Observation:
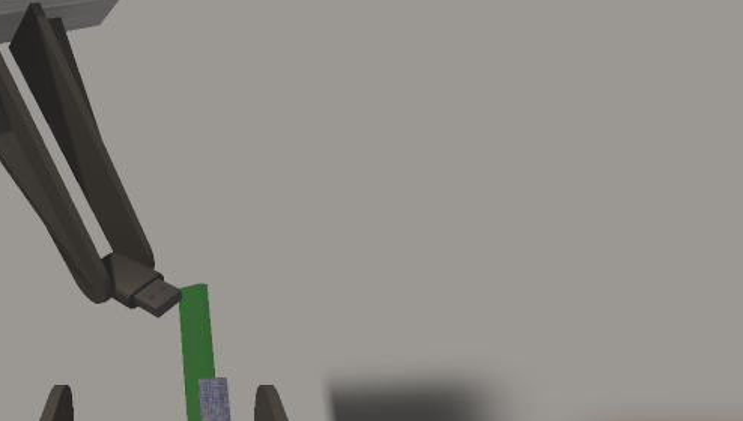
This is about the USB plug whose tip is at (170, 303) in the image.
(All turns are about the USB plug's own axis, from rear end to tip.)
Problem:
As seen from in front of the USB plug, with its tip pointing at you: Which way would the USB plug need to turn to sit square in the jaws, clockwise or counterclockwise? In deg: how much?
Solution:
5° clockwise
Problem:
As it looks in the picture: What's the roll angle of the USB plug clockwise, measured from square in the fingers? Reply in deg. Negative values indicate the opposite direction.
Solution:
-5
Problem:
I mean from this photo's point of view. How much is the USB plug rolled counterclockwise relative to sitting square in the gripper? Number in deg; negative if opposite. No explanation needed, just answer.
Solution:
5
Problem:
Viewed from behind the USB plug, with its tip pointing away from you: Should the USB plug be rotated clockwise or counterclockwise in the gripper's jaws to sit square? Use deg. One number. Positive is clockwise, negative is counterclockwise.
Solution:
-5
